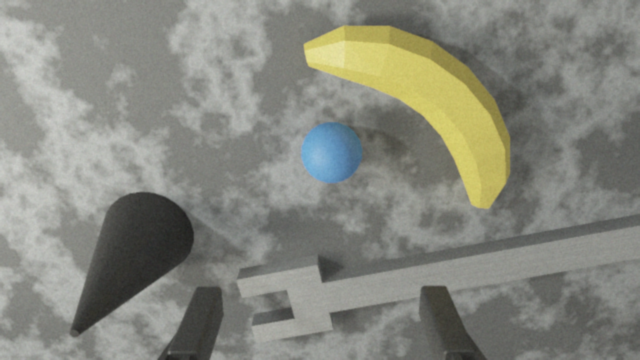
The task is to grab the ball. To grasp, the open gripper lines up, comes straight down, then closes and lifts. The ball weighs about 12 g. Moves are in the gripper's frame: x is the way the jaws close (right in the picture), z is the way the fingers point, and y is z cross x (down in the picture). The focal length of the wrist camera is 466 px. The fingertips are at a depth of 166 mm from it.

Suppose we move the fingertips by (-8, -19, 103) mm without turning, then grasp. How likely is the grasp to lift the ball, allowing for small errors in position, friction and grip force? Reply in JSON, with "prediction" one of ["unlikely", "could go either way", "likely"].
{"prediction": "likely"}
